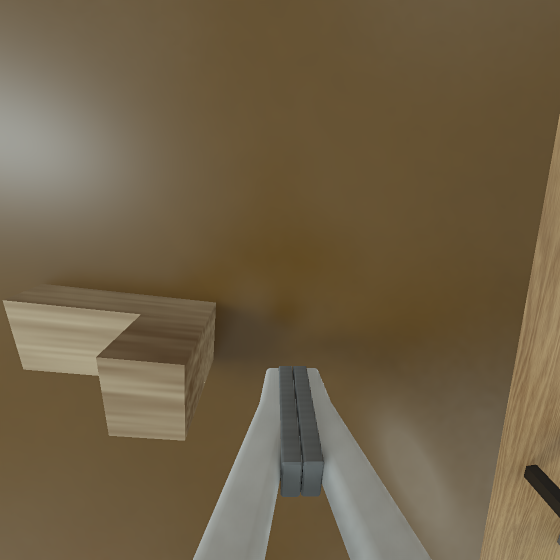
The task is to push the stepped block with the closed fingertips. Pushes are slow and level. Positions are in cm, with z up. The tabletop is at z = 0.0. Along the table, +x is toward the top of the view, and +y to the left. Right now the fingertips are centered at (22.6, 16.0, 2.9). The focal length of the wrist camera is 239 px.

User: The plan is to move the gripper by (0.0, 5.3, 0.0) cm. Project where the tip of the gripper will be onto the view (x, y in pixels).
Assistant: (165, 381)

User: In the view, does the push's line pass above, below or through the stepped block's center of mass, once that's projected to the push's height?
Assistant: Below it

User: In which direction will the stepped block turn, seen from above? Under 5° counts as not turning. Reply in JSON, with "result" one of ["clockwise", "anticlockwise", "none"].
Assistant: {"result": "clockwise"}
